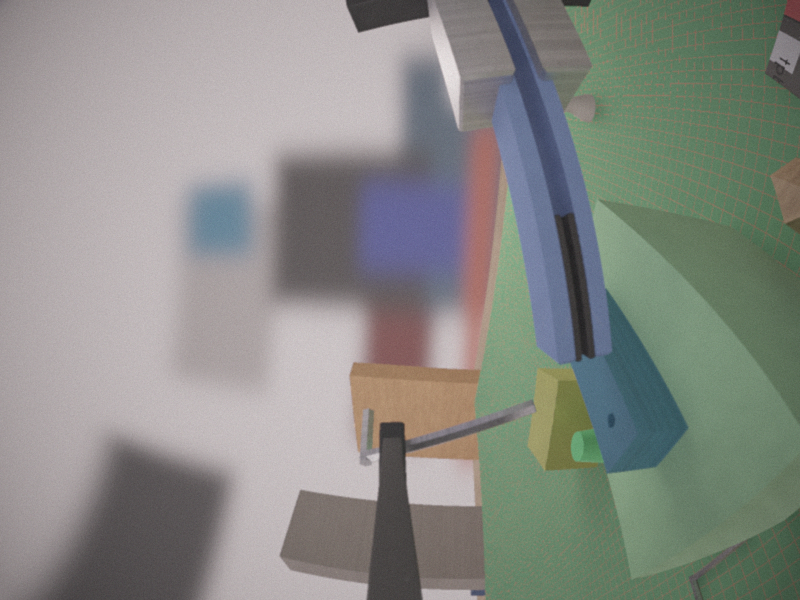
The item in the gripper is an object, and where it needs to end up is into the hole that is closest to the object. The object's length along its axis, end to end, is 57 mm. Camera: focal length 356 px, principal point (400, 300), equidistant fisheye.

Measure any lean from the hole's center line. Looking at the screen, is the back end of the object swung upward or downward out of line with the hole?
downward

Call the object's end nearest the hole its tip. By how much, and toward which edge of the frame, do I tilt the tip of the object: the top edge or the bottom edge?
20° toward the bottom edge

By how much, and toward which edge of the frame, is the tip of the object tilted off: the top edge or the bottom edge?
20° toward the top edge

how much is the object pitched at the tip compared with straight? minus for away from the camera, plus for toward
+17°

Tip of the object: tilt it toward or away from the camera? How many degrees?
Away, 17°

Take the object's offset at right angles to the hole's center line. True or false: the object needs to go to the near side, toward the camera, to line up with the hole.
True

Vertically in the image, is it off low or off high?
High

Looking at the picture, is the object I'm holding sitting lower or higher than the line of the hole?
higher

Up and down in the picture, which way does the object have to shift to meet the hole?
Down
